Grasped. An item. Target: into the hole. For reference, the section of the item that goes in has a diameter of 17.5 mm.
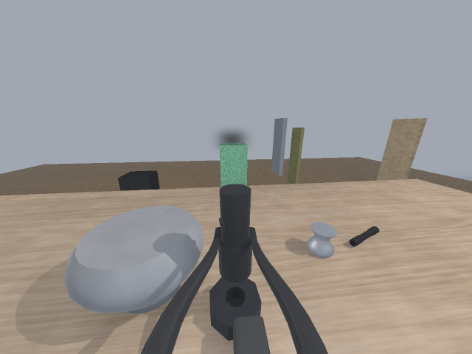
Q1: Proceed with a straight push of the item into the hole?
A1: Yes. It's lined up and straight, so push it straight in.
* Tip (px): x=235, y=280
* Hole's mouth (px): x=235, y=295
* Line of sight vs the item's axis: 40°
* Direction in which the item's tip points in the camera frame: [0.00, 0.95, 0.30]
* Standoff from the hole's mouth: 20.4 mm
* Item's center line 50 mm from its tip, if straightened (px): x=235, y=237
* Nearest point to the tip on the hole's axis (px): x=235, y=280
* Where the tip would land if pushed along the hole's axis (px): x=235, y=296
